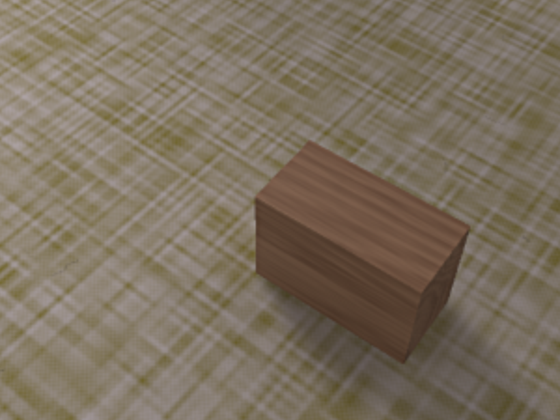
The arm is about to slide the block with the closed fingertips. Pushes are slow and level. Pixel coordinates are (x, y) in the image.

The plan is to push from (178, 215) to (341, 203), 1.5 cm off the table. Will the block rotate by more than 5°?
Yes.

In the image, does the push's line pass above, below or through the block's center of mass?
Above it

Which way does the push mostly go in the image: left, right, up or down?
right
